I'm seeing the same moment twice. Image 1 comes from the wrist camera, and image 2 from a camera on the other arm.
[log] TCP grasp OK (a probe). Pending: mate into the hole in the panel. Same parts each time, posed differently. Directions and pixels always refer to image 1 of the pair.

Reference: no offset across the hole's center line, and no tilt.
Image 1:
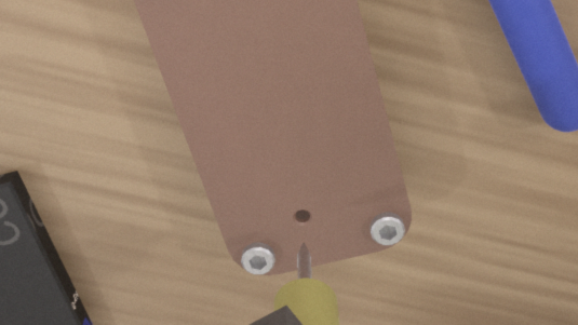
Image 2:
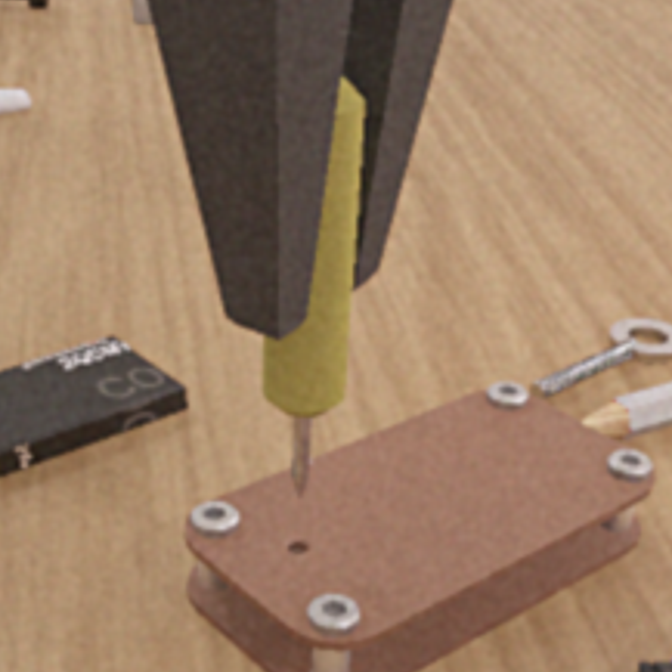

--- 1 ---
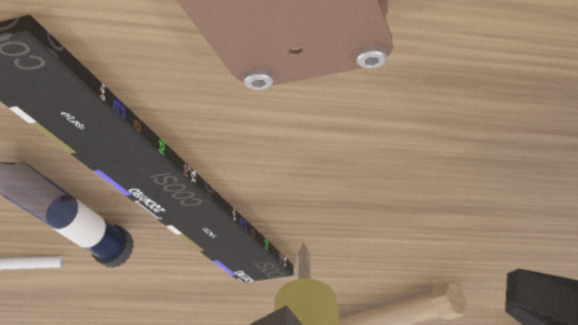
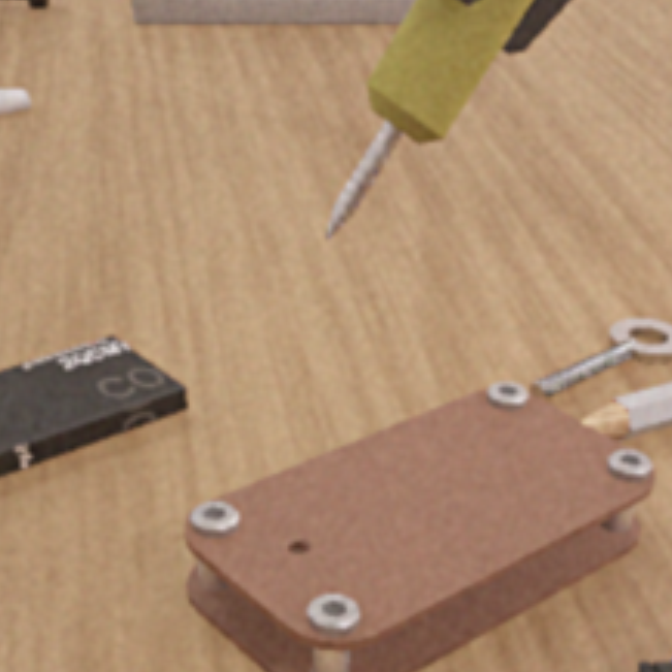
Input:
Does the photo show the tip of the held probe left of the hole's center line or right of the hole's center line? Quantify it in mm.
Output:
left, 0.5 mm
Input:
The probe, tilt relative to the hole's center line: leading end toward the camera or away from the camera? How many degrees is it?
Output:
away, 34 degrees
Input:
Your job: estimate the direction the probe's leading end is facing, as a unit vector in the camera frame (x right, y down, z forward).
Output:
[0.00, -0.39, 0.92]
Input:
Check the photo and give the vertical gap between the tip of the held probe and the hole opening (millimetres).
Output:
44.1 mm

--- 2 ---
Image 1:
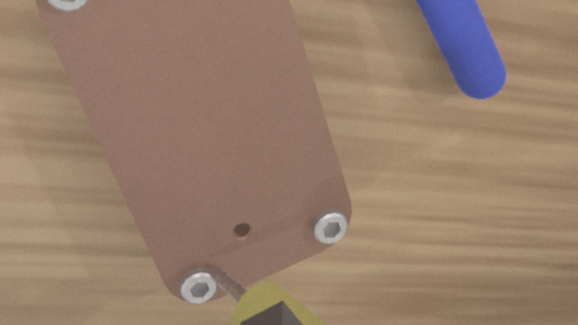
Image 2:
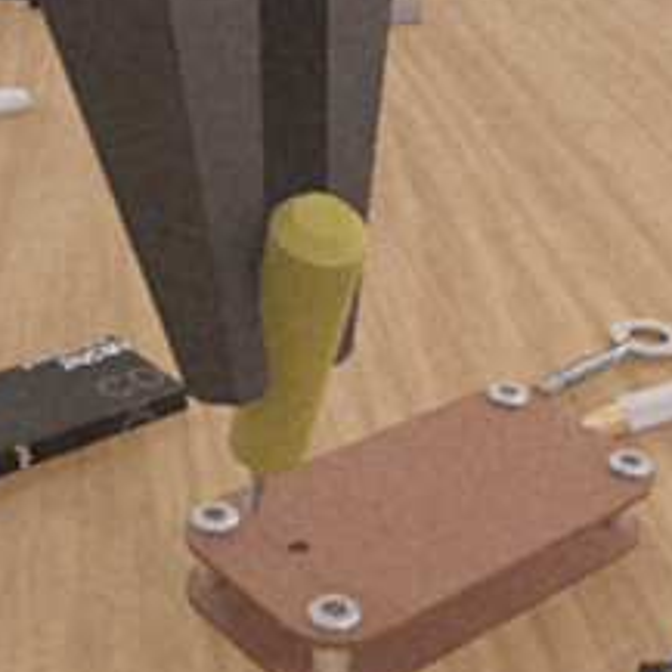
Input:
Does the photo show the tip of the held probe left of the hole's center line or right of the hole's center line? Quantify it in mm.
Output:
left, 8.3 mm
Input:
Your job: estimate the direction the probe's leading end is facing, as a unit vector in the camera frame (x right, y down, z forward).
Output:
[-0.61, -0.27, 0.75]
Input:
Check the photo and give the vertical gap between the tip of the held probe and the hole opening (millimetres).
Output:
1.2 mm

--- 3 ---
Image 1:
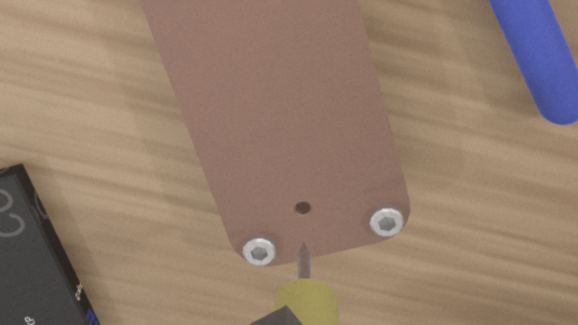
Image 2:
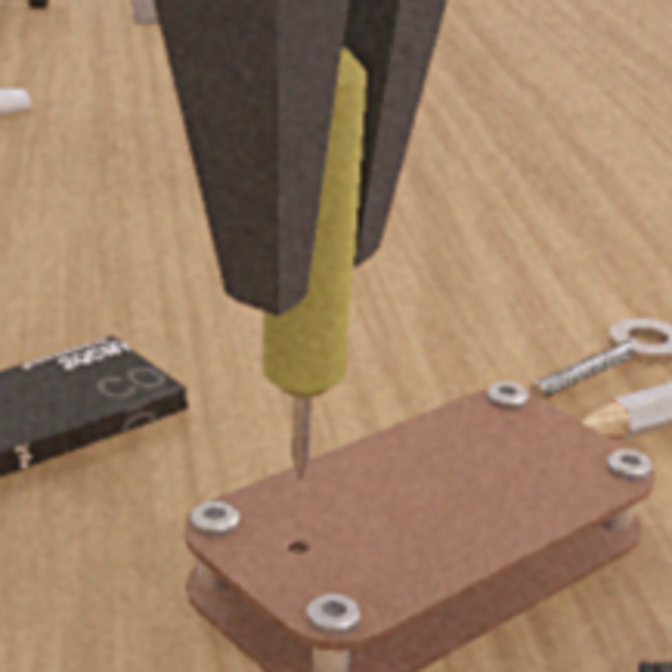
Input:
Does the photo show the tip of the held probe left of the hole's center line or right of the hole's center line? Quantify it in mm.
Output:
left, 0.1 mm
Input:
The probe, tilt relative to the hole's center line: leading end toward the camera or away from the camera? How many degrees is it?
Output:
0 degrees
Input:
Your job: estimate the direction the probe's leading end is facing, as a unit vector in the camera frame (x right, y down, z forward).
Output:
[0.00, -0.39, 0.92]
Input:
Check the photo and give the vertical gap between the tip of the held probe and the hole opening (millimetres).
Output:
11.0 mm
